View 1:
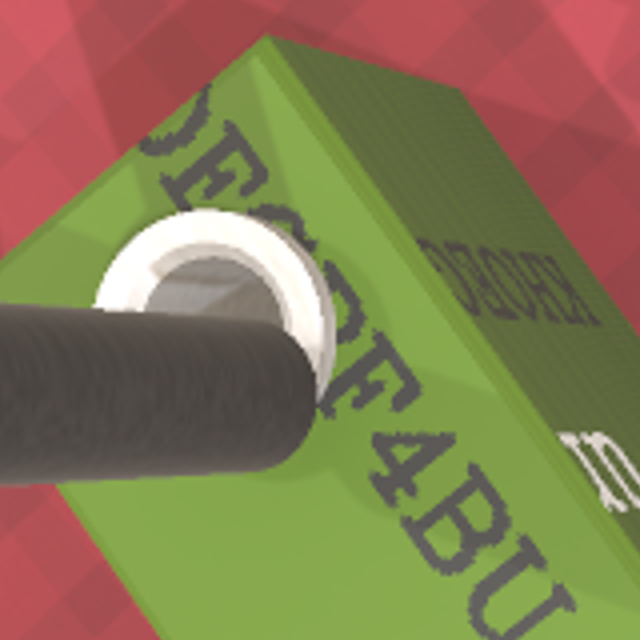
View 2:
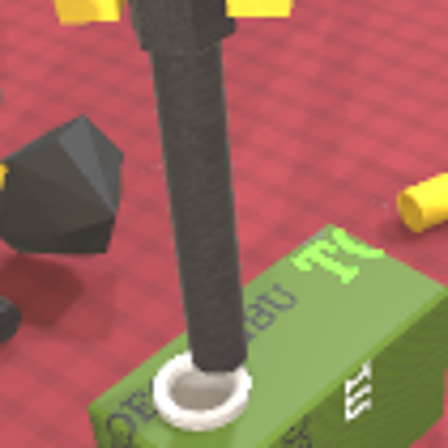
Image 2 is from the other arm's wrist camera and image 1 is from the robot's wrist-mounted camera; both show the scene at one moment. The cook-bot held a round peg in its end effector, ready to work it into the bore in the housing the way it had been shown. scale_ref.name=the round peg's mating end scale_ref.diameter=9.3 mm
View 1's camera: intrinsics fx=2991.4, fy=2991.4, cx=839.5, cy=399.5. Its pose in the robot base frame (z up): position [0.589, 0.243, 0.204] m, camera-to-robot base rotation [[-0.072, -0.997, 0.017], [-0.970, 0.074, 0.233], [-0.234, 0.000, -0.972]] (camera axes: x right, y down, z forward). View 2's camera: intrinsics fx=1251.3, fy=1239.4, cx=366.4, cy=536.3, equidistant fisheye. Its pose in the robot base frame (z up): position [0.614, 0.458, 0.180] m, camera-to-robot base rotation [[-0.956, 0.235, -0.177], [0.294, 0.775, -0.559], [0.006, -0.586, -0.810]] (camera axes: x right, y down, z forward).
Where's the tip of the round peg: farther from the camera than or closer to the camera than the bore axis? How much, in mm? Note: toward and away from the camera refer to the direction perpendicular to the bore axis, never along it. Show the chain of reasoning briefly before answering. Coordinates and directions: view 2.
View 2: tip at (219, 356), bore at (201, 385)
View 1: tip at (250, 395), bore at (205, 335)
Let g be the gap along the axis, d the offset away from view 2's camera, and s the offset to the right in view 2
s ≈ 3.5 mm
In view 2 it looks 4.1 mm out along the axis: 0.69 g + 0.73 d - 0.01 s = 4.1
In view 1 it looks -2.8 mm out along the axis: 0.43 g - 0.9 d = -2.8
Solving: g = 1.8 mm, d = 4.0 mm
Final answer: Farther, 4.0 mm
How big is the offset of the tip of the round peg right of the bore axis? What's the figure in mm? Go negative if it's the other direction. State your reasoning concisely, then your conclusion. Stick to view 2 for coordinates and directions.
Tip at (219, 356), bore at (201, 385)
Gap along the axis ≈ 1.8 mm
Pushed straight in, it lands at (220, 364)
Its miss has a component of 21.8 px right
Scale that way ≈ 6.3 px/mm
Offset = 21.8 / 6.3 = 3.5 mm
Final answer: 3.5
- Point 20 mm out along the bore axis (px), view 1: (43, 327)
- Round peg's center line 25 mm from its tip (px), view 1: (45, 394)
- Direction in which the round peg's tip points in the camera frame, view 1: [0.23, 0.00, 0.97]
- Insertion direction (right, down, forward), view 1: [0.23, 0.00, 0.97]
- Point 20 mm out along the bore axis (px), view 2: (188, 293)
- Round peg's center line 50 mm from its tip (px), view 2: (190, 96)
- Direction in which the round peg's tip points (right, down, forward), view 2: [-0.01, 0.59, 0.81]
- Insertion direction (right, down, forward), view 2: [-0.01, 0.59, 0.81]
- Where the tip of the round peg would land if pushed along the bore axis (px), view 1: (263, 395)
